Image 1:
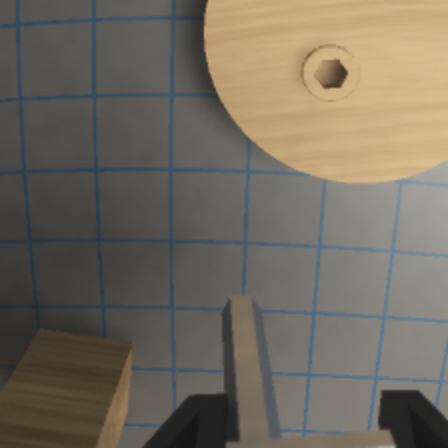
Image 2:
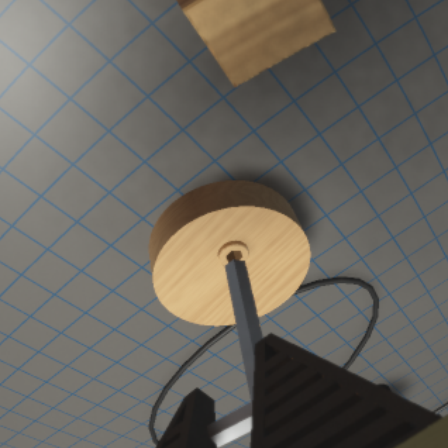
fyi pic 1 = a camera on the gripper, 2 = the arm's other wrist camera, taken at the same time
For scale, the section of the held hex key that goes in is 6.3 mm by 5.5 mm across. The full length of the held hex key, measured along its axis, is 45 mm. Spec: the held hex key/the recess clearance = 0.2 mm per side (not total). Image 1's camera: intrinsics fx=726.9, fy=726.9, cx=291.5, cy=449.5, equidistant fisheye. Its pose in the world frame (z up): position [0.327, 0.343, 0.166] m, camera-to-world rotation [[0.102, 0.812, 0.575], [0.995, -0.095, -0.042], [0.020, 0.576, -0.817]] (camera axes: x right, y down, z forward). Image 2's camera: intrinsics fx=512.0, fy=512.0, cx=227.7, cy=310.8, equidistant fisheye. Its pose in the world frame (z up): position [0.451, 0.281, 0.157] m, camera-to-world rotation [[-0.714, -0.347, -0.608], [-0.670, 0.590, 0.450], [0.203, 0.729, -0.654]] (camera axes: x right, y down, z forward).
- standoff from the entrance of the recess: 42.2 mm

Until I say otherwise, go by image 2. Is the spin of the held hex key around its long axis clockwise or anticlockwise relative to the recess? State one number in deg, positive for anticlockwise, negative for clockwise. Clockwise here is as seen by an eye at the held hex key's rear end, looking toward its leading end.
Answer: -4.3

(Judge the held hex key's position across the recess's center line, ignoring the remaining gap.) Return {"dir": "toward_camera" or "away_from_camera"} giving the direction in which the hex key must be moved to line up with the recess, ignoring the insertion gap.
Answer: {"dir": "away_from_camera"}

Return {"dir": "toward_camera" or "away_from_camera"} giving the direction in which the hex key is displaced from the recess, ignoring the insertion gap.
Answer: {"dir": "toward_camera"}
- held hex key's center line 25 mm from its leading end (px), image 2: (252, 344)
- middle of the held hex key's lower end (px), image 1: (241, 310)
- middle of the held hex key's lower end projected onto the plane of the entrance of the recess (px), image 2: (207, 179)

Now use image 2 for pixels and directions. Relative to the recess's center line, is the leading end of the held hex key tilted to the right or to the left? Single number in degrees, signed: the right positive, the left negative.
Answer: 4.0

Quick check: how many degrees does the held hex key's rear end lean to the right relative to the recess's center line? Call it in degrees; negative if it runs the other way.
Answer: -4.0
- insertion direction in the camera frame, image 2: [-0.20, -0.73, 0.65]
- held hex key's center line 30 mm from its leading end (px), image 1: (251, 411)
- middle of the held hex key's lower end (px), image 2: (235, 266)

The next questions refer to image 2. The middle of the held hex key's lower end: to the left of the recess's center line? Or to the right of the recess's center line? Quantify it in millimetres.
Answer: left, 0.5 mm
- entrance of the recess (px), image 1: (331, 74)

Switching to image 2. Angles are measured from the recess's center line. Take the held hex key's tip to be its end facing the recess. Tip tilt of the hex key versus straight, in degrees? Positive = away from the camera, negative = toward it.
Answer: -2.3°

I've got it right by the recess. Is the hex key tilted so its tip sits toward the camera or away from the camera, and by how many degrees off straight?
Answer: Tip toward the camera, 2.3°
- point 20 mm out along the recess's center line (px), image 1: (339, 85)
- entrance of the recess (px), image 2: (234, 256)
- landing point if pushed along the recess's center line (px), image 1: (249, 228)
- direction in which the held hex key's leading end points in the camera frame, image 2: [-0.14, -0.77, 0.62]
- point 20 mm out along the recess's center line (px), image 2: (246, 295)

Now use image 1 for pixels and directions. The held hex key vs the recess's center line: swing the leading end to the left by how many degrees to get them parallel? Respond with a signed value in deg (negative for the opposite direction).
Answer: -4.6

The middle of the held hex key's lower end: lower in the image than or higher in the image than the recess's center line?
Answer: lower

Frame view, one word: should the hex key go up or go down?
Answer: up
